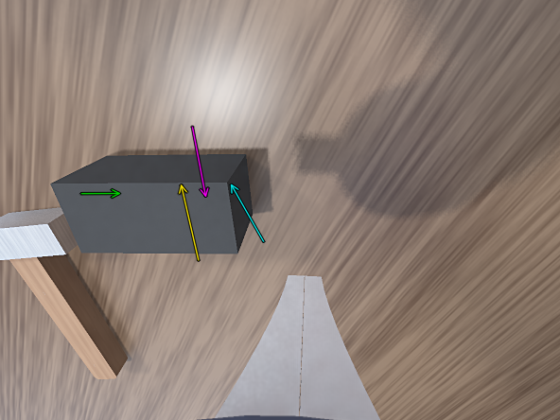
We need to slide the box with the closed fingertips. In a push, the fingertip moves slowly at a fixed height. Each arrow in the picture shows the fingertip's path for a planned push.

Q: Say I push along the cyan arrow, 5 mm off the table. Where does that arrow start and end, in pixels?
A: From [263, 241] to [231, 184]

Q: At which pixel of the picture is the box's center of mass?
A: [167, 201]

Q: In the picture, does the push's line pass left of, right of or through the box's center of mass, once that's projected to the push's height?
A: Right of it

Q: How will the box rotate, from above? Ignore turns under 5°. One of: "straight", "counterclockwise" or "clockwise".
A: counterclockwise
